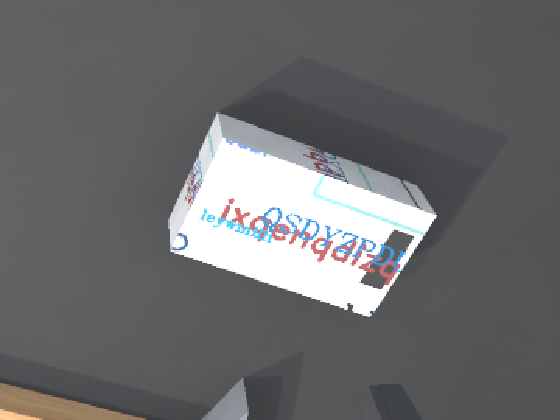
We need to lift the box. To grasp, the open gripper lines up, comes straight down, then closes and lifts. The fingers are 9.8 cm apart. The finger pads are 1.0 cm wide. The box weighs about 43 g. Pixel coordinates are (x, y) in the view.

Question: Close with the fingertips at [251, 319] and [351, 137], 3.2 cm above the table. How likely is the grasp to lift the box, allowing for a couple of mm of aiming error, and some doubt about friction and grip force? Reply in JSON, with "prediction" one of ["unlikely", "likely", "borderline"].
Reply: {"prediction": "unlikely"}
